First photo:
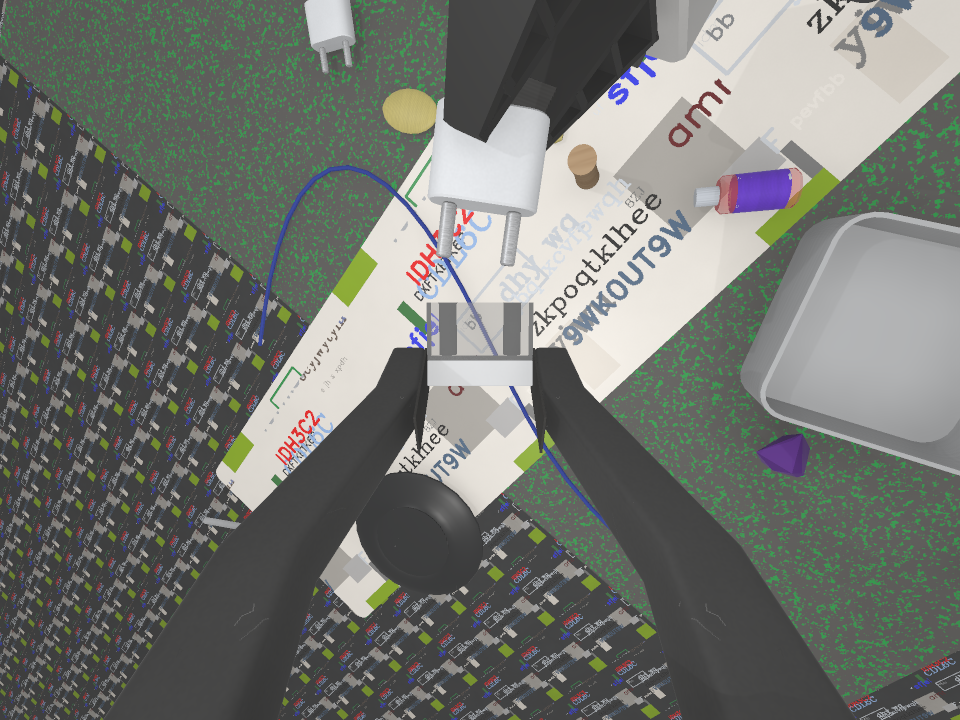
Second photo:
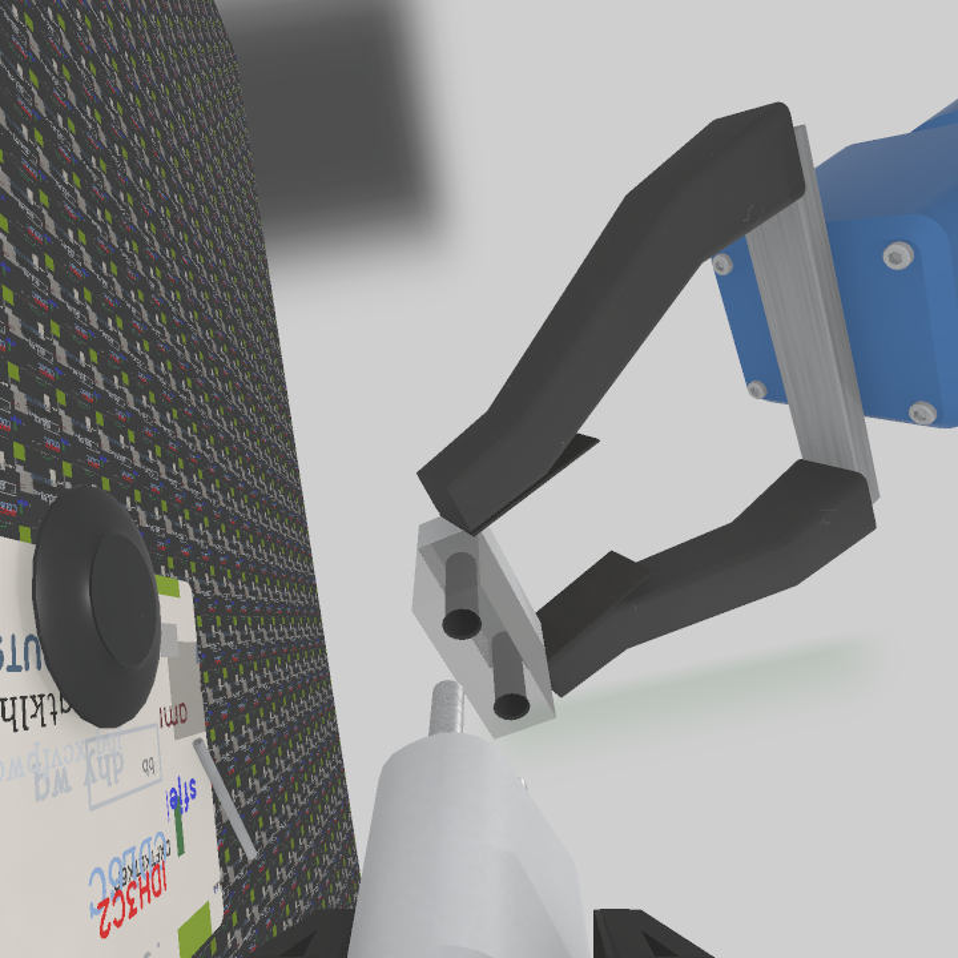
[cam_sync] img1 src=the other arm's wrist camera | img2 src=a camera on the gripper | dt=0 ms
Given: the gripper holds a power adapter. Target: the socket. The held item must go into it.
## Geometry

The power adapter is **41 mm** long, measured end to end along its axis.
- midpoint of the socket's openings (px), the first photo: (479, 302)
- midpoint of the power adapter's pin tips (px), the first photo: (475, 261)
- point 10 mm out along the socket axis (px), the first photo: (479, 267)
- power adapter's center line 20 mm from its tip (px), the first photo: (484, 191)
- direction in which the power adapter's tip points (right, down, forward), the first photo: [-0.13, 0.98, 0.16]
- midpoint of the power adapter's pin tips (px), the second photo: (481, 739)
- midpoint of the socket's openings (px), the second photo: (487, 667)
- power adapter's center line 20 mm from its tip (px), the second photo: (481, 862)
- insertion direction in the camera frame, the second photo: [-0.03, -0.48, 0.88]
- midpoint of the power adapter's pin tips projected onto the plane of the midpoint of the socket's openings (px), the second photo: (478, 677)
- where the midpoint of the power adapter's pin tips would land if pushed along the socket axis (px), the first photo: (475, 302)
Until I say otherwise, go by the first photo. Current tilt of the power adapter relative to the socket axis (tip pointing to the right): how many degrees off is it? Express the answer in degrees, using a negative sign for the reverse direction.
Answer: -7
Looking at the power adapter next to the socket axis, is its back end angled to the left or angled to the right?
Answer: right
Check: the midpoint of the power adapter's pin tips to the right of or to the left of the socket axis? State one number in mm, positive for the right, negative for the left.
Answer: -1.4
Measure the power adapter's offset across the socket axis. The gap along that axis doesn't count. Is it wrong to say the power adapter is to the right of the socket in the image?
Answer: Yes
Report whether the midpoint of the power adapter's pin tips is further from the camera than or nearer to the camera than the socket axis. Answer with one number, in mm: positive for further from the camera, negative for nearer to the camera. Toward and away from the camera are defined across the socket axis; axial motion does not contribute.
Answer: 2.2
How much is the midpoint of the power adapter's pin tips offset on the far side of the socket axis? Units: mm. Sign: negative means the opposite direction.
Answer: 2.2
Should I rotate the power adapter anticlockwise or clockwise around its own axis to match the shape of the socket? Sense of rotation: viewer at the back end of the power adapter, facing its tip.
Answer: clockwise
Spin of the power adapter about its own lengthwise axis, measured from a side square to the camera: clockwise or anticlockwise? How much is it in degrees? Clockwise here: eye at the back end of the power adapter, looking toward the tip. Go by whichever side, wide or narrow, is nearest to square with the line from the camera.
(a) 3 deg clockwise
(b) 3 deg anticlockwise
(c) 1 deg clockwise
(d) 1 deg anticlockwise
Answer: b
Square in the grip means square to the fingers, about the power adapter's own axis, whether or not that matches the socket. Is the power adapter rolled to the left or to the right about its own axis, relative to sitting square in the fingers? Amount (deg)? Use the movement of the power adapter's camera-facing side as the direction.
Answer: 28 deg right
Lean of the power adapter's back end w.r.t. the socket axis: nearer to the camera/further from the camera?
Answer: nearer
